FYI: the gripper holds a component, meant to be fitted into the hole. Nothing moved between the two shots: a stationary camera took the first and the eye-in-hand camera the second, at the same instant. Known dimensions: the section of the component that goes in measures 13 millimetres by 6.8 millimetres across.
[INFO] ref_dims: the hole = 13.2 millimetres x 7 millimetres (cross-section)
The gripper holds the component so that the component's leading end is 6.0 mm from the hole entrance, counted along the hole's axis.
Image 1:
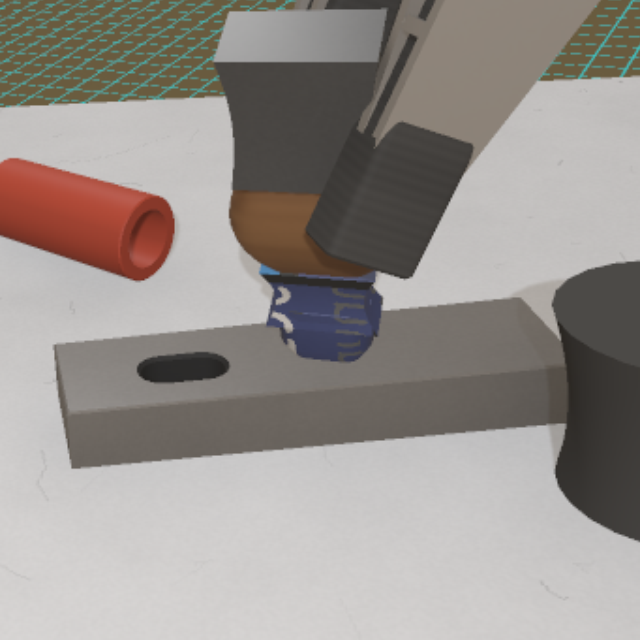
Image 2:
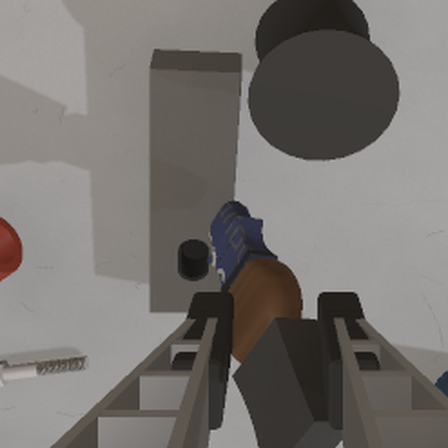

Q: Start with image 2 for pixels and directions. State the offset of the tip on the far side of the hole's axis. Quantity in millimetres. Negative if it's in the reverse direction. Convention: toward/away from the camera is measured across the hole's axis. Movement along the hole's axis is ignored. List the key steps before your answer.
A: Image 2: tip at (226, 216), hole at (193, 260)
Image 1: tip at (327, 346), hole at (182, 367)
Let g be the gap along the axis, d the offset away from image 2's camera, and s the offset to the right in image 2
s ≈ 7.6 mm
In image 2 it looks -10.6 mm out along the axis: 0.69 g + 0.73 d - 0.02 s = -10.6
In image 1 it looks 21.0 mm across the axis (right is positive): -0.99 d + 0.15 s = 21.0
Solving: g = 6.1 mm, d = -20.1 mm
So: -20.1
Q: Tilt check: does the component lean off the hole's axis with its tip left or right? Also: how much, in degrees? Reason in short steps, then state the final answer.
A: Tip at (226, 216)
50 mm back along its center line: (298, 414)
If it were straight, that would be at (221, 400)
The difference has a component of 80.1 px right
At about 5.39 px/mm, that's 80.1 / 5.39 = 14.9 mm
Its tail end leans asin(14.9 / 50) = 17° that way, so its tip points left
So: left, 17 degrees
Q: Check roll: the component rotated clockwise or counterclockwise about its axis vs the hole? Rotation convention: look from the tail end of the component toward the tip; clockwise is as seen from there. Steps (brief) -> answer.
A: Across its tip, its midline runs from (216, 214) to (235, 217)
Matched to the hole, that would run from (215, 218) to (237, 214)
So it's rolled about 24° clockwise
So: clockwise
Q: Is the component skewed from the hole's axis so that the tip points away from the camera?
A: no
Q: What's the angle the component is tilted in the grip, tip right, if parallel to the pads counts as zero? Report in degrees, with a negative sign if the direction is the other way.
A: -19
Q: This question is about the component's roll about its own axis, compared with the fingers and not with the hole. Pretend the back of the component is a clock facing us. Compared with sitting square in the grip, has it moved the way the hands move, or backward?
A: It has moved the way the hands move, 30°.
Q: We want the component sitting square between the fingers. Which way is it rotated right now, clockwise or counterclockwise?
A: Right now it's rotated clockwise, by 30°.
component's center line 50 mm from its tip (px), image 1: (303, 81)
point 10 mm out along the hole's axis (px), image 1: (180, 311)
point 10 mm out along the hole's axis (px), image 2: (191, 289)
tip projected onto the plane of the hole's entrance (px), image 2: (226, 200)
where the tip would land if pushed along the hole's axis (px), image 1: (327, 380)
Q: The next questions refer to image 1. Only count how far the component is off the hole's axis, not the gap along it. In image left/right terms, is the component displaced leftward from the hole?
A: No
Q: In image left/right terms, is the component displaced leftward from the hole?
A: No
